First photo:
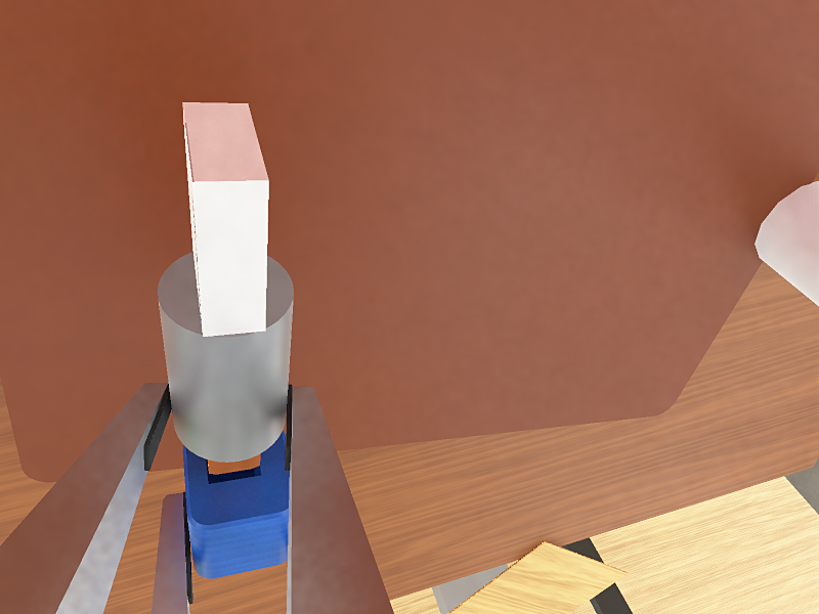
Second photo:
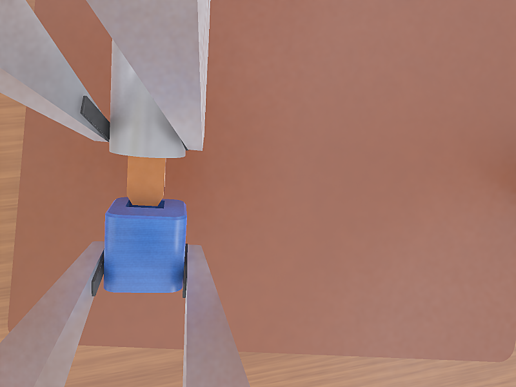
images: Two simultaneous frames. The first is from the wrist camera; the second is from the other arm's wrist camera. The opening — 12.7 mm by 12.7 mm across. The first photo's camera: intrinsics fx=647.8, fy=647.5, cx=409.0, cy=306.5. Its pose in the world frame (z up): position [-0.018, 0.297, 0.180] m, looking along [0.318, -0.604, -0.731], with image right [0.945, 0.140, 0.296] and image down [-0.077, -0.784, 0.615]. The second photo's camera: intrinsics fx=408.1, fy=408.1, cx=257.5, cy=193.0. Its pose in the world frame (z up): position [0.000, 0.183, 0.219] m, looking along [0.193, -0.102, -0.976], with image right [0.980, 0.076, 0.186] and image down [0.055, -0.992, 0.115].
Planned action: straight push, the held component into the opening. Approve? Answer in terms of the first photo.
Yes. It's lined up and straight, so push it straight in.
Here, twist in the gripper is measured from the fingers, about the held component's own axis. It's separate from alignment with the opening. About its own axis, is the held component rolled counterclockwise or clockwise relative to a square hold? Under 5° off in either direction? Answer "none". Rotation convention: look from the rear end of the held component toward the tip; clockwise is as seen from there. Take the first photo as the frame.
Counterclockwise
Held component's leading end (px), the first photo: (232, 457)
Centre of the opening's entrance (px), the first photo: (232, 458)
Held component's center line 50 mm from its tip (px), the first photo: (228, 313)
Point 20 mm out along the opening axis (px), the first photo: (231, 408)
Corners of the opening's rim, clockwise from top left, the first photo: (204, 441), (254, 434), (261, 475), (208, 484)
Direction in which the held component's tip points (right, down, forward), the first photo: [-0.16, 0.73, 0.66]
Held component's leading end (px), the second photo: (146, 203)
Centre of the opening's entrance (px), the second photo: (146, 203)
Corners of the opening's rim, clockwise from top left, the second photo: (129, 198), (164, 200), (163, 208), (125, 206)
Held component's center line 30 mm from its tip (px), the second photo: (149, 117)
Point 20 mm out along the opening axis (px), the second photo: (148, 147)
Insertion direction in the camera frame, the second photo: [-0.09, 0.98, 0.19]
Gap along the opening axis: 0.2 mm
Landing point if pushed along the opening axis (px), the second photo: (146, 203)
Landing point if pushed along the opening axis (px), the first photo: (232, 458)
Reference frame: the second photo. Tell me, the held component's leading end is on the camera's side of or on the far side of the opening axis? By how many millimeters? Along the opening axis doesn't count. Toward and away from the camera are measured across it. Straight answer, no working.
0.0 mm
